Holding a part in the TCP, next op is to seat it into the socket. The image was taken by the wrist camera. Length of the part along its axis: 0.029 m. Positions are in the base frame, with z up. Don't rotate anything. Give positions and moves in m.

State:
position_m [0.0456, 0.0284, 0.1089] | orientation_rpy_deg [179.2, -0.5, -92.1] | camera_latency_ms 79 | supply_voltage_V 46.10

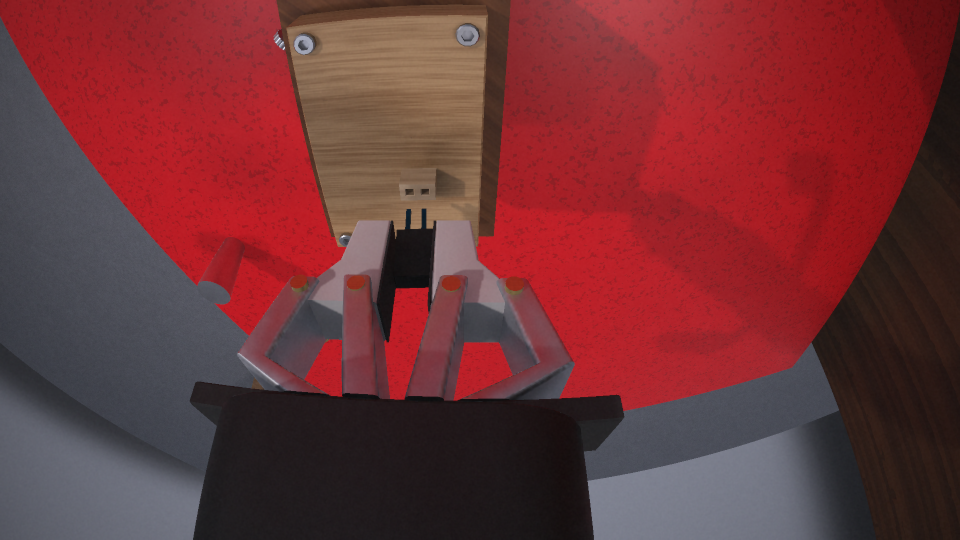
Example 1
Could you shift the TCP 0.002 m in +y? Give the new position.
[0.0456, 0.0304, 0.1089]
